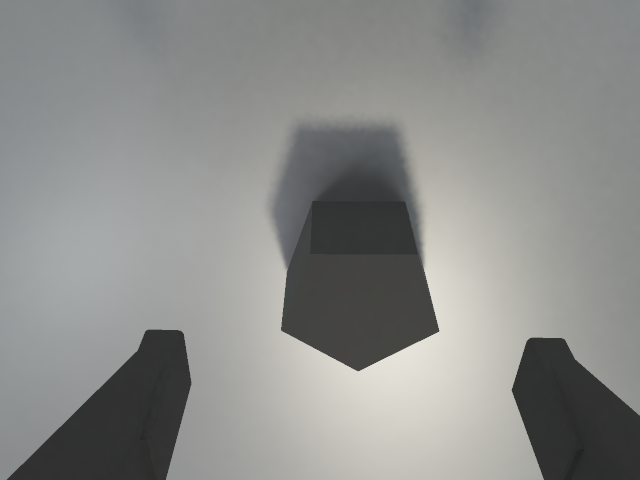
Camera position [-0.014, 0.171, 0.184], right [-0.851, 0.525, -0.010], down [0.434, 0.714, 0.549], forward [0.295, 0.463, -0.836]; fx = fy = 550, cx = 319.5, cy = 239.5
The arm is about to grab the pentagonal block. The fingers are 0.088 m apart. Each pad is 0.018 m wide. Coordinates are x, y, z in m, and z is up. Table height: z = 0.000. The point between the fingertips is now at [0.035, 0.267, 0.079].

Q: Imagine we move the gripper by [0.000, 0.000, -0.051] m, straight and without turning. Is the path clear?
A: Yes.
